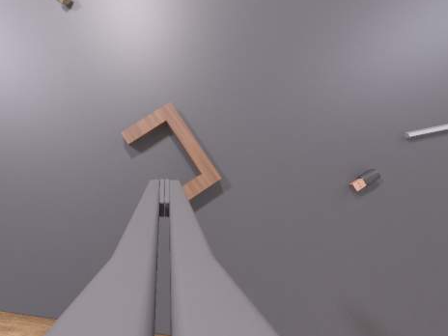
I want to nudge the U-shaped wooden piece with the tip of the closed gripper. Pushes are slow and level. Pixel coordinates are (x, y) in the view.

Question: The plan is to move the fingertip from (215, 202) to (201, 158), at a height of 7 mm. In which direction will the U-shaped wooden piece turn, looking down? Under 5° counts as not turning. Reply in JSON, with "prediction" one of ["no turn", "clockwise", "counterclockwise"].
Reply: {"prediction": "counterclockwise"}
